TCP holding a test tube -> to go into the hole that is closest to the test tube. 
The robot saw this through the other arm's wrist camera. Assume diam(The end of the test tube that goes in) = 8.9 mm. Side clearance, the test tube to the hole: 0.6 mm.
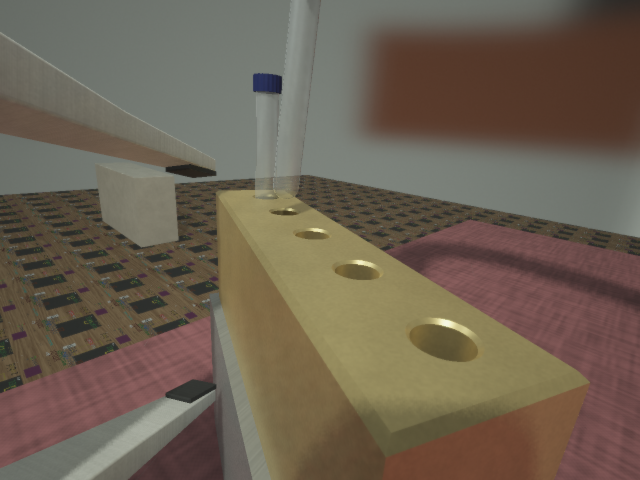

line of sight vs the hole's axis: 76.6°
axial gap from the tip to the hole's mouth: 5.5 mm
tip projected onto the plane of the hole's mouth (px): (284, 214)
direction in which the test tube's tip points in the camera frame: [-0.14, 0.95, 0.27]
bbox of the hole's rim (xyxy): [270, 208, 298, 215]
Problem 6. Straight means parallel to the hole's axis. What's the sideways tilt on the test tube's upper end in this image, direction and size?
Right, 4.3°
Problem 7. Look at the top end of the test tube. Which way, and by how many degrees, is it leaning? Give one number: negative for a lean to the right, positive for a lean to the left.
-4.3°
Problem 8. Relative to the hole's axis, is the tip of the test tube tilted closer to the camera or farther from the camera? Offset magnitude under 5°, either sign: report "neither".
neither
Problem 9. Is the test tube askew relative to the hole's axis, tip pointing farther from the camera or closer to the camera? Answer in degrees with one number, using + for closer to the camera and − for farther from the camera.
1.6
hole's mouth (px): (284, 211)
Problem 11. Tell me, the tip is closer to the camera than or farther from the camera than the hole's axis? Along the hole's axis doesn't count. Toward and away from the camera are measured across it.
closer
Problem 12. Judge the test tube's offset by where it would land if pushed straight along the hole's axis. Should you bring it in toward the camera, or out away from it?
Out away from it
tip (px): (284, 198)
